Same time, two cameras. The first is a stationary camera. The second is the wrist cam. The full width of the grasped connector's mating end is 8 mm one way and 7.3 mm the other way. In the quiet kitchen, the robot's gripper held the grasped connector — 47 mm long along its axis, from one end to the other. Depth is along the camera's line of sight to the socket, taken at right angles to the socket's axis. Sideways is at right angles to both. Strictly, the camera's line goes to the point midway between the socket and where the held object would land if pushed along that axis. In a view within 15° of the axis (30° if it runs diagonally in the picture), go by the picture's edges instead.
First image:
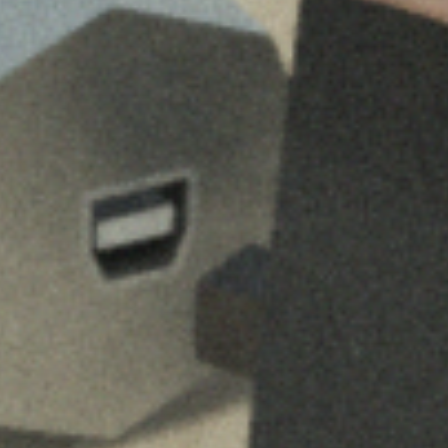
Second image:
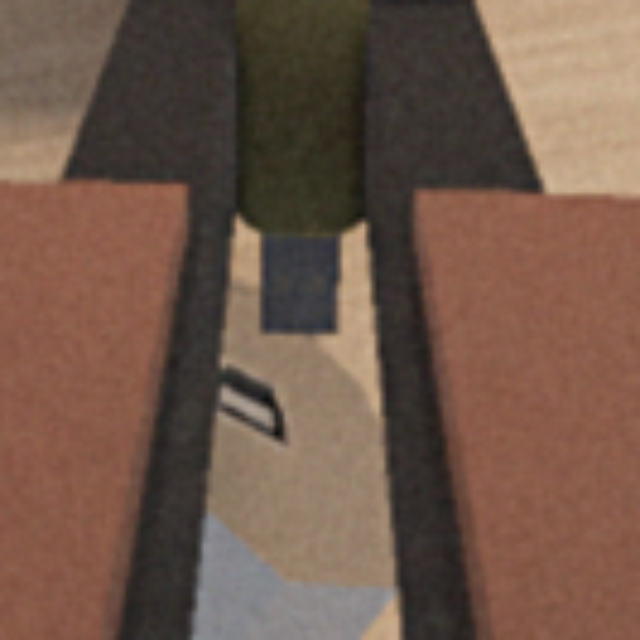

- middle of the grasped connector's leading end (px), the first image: [216, 303]
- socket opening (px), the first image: [139, 231]
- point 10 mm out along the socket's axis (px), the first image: [200, 293]
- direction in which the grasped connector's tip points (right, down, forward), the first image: [-0.88, -0.32, 0.36]
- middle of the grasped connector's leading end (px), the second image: [299, 312]
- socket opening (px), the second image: [251, 401]
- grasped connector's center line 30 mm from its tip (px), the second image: [301, 34]
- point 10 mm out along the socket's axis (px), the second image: [305, 328]
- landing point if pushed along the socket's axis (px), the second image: [242, 390]
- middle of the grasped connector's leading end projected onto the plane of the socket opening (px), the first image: [151, 238]
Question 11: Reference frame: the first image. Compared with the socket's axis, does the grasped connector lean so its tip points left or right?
left
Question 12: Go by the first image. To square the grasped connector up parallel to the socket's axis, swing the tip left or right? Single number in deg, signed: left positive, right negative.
-24
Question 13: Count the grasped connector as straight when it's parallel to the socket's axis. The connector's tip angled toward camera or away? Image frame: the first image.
toward
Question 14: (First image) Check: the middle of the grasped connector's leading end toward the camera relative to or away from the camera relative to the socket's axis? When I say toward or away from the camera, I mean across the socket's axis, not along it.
away
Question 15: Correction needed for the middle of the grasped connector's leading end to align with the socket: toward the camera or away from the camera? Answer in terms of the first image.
toward
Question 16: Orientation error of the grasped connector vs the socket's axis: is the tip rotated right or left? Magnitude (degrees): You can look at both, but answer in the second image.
right, 30°
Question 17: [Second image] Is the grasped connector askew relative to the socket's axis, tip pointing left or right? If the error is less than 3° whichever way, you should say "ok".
right
